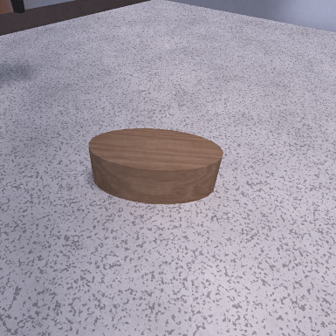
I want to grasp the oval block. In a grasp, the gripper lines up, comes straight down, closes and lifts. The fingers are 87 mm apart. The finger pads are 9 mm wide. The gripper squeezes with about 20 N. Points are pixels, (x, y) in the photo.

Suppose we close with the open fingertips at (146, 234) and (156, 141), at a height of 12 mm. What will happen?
It's held firmly, and lifts cleanly.
